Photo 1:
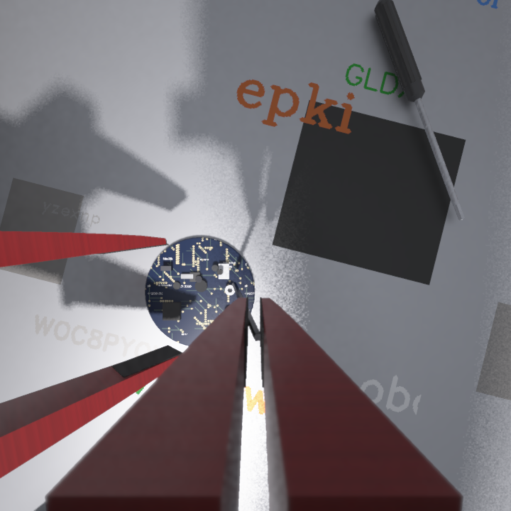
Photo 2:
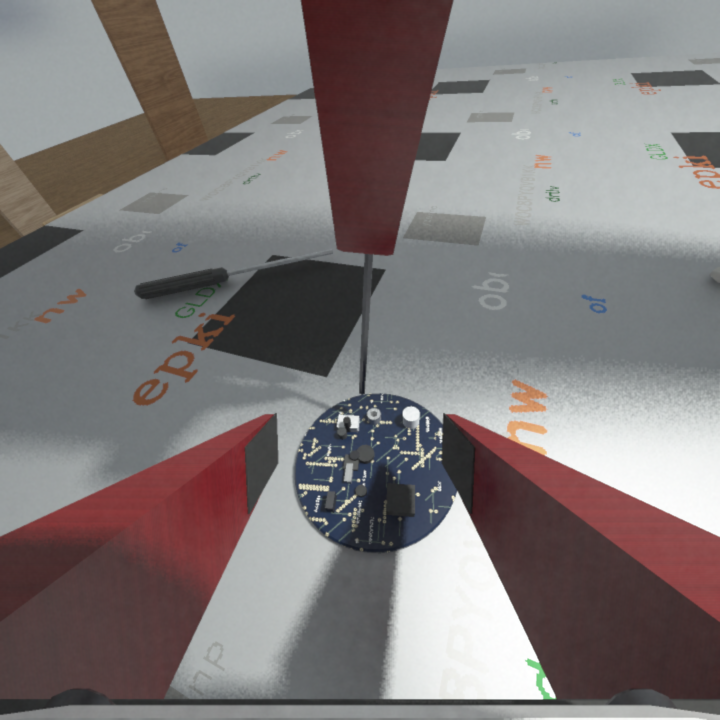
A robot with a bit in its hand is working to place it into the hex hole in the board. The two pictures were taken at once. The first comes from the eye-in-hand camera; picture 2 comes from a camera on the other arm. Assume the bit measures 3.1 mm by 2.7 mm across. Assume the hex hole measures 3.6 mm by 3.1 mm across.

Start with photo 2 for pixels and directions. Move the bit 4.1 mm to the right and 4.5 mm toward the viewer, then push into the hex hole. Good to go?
No. Swing the bit's tail end 8° to the left and 8° toward the viewer, pivoting on its tip. Then make that move, and push it straight in.
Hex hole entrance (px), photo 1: (229, 290)
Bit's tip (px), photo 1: (234, 284)
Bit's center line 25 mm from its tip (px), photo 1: (239, 294)
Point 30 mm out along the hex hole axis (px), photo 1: (225, 297)
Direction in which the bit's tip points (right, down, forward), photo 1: [-0.16, -0.10, 0.98]
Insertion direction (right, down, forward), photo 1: [0.00, 0.01, 1.00]
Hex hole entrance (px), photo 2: (373, 413)
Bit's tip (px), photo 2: (361, 392)
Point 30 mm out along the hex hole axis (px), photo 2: (369, 373)
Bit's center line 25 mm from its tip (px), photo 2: (364, 348)
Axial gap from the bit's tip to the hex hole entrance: 11.5 mm
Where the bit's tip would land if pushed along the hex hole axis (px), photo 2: (364, 407)
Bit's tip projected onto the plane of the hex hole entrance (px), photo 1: (235, 282)
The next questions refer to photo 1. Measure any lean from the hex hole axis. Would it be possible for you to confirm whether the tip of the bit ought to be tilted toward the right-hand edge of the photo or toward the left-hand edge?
It ought to be tilted toward the right-hand edge.
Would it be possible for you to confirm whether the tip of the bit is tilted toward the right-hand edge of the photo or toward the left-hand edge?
It is tilted toward the left-hand edge.
